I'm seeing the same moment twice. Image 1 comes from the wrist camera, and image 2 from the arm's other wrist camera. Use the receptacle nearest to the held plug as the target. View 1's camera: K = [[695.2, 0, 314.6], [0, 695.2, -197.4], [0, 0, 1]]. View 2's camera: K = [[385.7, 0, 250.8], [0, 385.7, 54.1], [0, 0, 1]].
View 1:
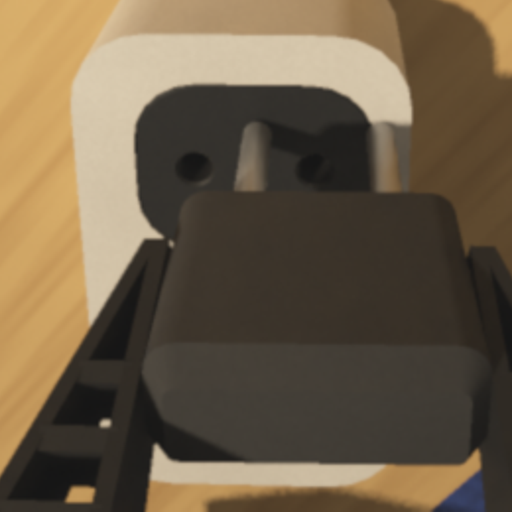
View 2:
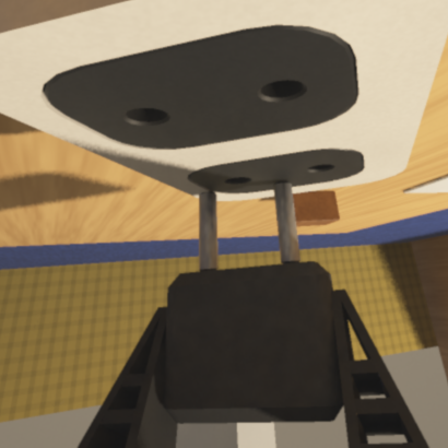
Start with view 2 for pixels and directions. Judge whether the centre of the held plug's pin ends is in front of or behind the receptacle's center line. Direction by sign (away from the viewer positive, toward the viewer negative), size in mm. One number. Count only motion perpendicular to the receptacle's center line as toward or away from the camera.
9.3
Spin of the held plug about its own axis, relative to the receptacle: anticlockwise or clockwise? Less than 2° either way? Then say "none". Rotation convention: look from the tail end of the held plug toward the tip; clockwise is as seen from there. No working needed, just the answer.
none
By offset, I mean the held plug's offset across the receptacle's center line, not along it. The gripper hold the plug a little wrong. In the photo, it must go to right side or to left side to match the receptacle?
Right side
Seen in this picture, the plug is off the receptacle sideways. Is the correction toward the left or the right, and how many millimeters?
Toward the right, 8.3 mm
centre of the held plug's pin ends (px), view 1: [318, 132]
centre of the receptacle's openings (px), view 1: [254, 170]
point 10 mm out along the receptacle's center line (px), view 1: [247, 220]
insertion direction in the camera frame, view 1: [0.02, -0.22, 0.98]
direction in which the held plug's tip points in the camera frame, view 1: [0.01, -0.23, 0.97]
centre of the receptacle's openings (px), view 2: [278, 174]
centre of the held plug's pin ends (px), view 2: [244, 188]
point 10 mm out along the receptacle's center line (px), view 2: [284, 222]
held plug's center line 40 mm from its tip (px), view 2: [256, 403]
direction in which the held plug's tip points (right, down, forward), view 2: [-0.07, -0.85, 0.52]
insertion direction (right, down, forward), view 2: [-0.08, -0.86, 0.51]
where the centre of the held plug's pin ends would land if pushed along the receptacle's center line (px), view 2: [244, 187]
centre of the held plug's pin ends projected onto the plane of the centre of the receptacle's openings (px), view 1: [319, 131]
